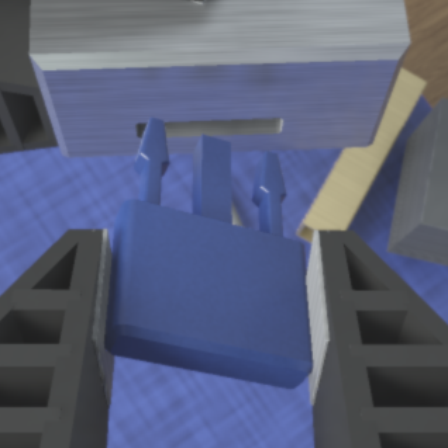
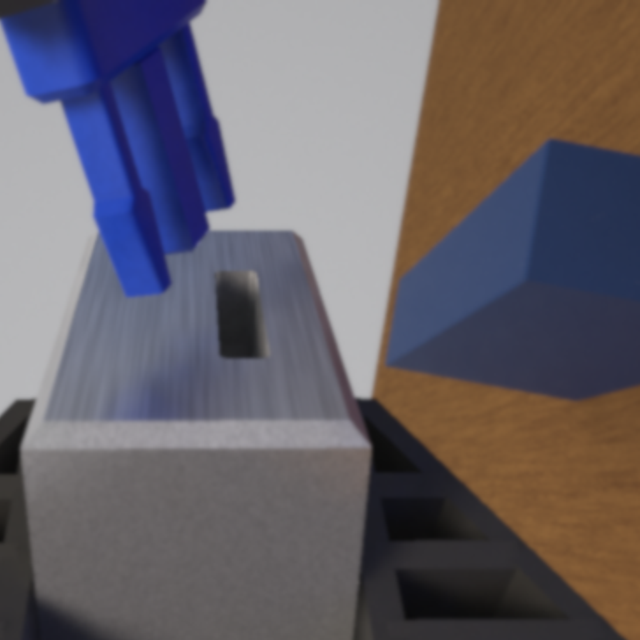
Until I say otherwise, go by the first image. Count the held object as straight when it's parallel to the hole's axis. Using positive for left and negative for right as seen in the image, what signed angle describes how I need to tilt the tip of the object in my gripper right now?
2°
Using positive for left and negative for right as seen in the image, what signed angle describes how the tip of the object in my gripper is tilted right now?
-2°
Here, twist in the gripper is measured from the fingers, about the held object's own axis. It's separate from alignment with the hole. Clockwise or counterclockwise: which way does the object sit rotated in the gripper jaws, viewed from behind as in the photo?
Clockwise
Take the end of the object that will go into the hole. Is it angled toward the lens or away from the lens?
Away from the lens
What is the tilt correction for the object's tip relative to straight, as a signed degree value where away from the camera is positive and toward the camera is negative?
-15°
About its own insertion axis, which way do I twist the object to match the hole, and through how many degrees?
Counterclockwise, through 21 degrees.
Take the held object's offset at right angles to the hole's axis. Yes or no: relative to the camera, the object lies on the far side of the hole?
No
